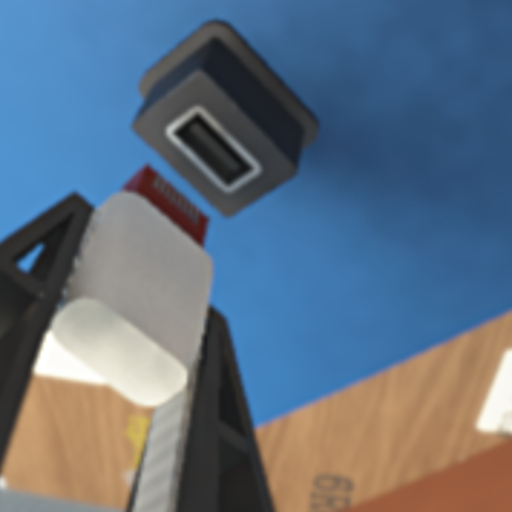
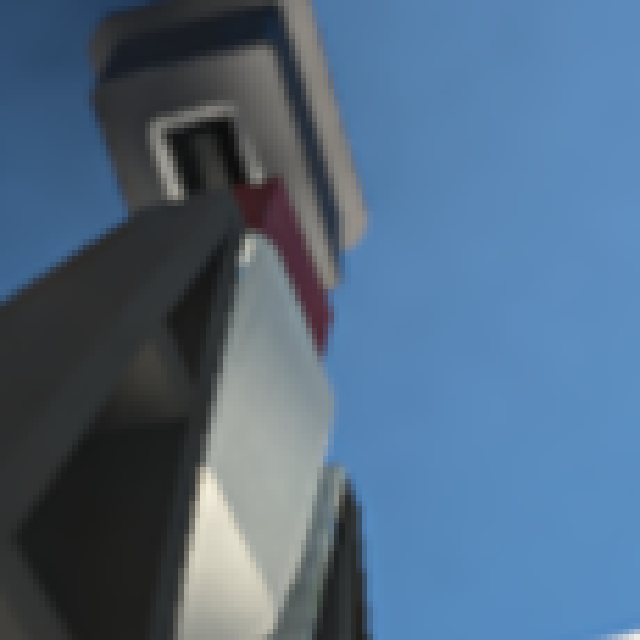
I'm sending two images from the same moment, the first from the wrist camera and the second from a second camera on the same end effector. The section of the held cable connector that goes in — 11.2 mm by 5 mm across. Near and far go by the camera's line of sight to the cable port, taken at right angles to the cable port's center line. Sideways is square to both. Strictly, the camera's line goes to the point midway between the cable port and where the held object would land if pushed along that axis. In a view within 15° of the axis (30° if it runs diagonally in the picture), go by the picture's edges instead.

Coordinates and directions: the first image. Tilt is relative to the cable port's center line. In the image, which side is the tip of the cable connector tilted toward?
Left
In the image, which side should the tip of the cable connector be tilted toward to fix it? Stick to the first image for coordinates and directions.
Right
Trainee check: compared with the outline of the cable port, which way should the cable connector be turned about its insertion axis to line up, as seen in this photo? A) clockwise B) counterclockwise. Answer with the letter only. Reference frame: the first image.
A
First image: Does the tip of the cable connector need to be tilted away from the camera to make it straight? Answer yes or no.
no
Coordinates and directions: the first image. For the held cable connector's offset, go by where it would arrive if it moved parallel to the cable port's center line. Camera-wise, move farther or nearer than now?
Nearer
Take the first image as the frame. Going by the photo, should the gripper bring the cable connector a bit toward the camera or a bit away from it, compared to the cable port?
A bit toward the camera, 3.2 mm.
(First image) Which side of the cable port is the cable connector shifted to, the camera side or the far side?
The far side, 3.2 mm.
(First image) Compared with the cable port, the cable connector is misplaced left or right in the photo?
Left
